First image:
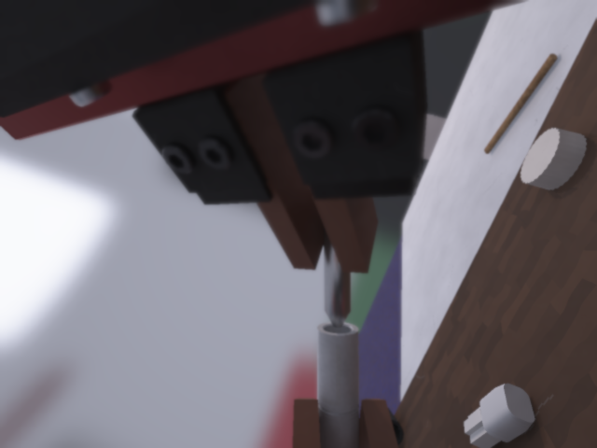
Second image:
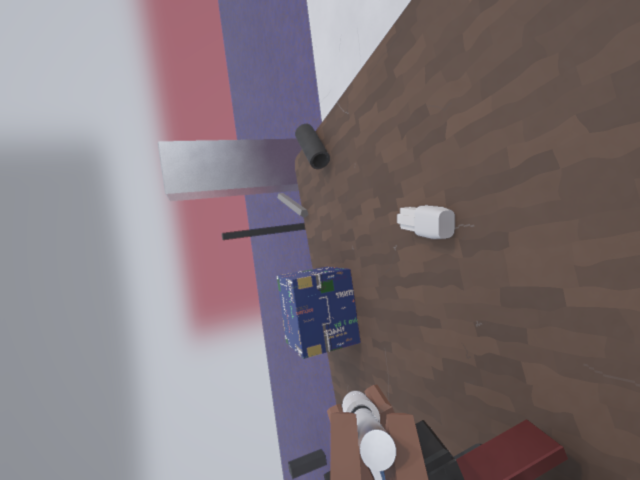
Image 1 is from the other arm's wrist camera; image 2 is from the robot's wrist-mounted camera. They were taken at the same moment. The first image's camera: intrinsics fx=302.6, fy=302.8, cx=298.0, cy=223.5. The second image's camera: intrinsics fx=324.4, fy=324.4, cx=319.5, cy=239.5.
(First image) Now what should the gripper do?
It's lined up and straight, so slide it straight in.
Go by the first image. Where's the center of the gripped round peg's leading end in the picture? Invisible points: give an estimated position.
(337, 326)
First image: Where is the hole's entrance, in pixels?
(337, 328)
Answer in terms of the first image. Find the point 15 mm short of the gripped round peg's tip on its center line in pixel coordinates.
(337, 262)
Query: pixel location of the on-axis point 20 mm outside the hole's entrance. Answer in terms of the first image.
(337, 243)
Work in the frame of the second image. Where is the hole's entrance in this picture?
(362, 418)
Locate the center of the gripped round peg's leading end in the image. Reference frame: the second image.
(362, 419)
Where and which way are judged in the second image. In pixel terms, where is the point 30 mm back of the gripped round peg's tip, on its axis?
(375, 445)
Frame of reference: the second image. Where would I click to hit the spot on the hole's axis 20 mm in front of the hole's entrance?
(370, 433)
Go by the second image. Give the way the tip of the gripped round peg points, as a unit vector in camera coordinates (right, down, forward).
[0.04, 0.35, 0.94]
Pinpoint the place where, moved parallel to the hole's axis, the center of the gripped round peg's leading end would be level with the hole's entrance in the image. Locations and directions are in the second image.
(362, 419)
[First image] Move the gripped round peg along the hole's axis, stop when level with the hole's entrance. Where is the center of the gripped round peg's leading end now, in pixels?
(337, 328)
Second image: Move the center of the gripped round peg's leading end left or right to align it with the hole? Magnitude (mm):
0.0 mm
